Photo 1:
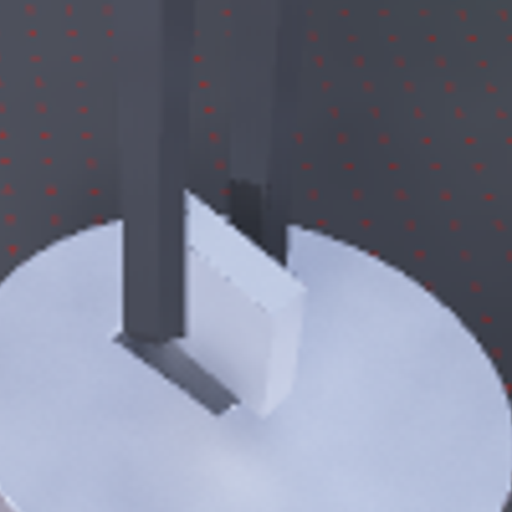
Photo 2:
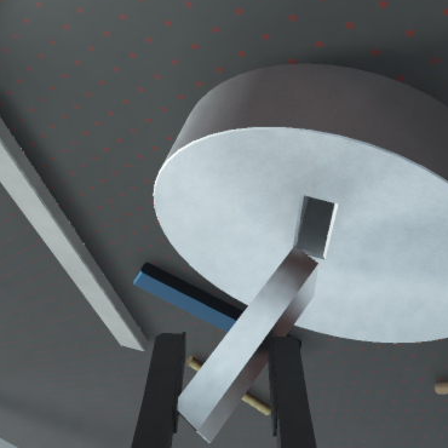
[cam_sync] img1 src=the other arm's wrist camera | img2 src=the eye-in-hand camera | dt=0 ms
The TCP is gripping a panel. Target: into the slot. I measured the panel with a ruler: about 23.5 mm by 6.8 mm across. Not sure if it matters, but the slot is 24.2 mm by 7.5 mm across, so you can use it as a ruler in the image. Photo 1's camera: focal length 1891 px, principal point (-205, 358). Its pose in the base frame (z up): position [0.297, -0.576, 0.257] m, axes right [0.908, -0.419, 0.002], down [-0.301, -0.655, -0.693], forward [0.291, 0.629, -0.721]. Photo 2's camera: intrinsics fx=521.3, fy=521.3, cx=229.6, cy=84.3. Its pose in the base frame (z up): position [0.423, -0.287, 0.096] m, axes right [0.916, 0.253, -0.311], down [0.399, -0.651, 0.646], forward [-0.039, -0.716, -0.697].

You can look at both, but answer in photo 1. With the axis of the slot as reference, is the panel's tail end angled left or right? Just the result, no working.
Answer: Left
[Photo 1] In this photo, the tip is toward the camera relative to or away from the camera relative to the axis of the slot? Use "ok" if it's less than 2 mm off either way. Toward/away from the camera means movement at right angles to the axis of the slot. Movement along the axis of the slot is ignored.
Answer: Toward
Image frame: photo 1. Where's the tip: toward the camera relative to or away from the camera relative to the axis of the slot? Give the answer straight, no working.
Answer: Toward
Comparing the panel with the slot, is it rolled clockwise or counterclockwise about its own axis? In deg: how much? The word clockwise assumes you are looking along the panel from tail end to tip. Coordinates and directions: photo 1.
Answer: 0°
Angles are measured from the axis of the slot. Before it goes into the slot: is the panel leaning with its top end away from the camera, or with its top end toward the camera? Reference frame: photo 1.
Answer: toward
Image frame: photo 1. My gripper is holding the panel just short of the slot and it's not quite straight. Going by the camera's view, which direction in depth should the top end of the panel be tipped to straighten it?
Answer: Away from the camera
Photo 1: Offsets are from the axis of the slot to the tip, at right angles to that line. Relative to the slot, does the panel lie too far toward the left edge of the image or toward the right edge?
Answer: It lies too far toward the right edge.
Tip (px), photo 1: (223, 359)
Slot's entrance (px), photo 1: (178, 363)
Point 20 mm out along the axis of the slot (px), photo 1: (196, 278)
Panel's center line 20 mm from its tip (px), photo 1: (226, 312)
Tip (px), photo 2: (305, 271)
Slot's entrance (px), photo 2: (313, 229)
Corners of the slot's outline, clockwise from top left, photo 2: (303, 196), (334, 205), (322, 257), (295, 249)
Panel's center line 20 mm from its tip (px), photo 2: (256, 338)
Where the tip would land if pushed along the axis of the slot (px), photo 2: (311, 246)
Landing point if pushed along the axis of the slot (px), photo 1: (216, 389)
